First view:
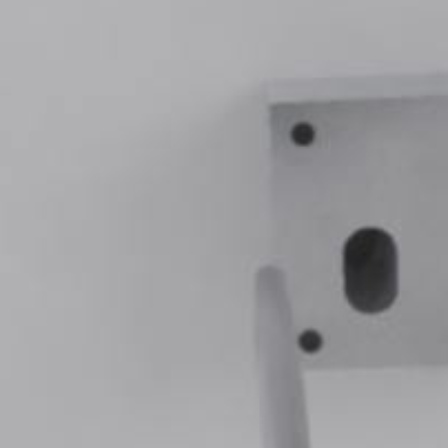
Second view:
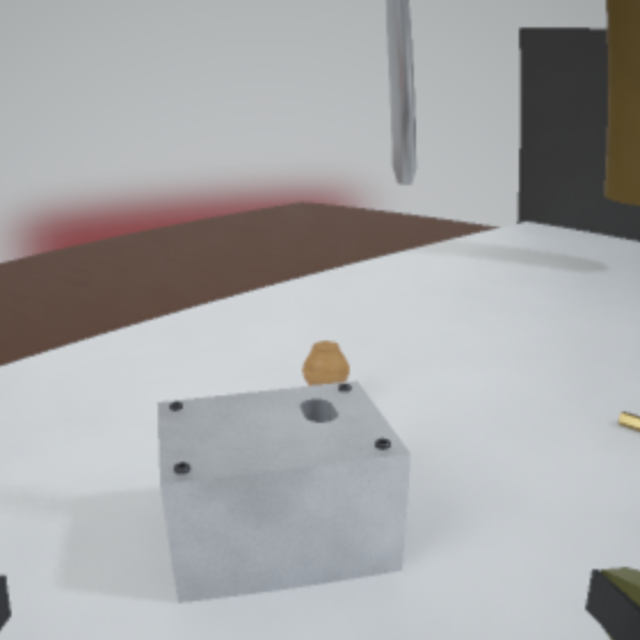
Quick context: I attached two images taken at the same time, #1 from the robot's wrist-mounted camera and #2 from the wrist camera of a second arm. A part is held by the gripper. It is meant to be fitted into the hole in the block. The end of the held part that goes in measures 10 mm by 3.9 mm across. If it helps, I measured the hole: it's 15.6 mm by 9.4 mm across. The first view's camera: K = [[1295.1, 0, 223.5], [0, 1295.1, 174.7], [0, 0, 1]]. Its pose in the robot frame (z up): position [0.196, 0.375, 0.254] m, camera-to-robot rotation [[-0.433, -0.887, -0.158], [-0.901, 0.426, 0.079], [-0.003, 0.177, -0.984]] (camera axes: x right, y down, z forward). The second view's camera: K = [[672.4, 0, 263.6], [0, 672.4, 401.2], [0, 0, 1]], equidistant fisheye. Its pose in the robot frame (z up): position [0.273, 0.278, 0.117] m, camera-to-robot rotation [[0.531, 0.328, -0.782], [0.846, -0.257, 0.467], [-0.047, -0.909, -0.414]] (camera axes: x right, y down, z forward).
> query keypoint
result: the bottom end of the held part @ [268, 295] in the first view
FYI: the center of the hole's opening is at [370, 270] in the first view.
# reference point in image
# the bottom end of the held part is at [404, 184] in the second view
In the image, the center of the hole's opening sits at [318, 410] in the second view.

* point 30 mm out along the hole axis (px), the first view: [392, 320]
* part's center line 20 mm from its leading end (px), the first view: [275, 351]
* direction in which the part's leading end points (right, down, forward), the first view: [0.00, -0.21, 0.98]
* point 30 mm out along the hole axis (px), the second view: [316, 306]
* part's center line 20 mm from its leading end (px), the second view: [402, 100]
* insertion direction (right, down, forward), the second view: [0.05, 0.91, 0.41]
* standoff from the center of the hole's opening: 62.9 mm
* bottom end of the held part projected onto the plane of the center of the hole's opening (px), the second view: [399, 424]
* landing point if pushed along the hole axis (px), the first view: [257, 196]

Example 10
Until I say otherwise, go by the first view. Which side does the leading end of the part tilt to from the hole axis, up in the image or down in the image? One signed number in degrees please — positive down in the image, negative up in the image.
-2

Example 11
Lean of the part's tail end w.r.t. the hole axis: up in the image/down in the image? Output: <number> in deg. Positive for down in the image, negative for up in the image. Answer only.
2

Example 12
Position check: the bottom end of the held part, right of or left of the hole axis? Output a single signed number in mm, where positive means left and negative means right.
19.6

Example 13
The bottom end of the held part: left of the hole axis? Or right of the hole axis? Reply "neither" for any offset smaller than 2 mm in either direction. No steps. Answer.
left

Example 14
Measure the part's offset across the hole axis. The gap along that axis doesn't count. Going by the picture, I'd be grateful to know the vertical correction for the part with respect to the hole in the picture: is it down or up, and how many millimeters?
Down, 13.0 mm

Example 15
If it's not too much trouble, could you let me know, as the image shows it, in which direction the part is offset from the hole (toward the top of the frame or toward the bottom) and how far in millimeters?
Toward the top of the frame, 13.0 mm
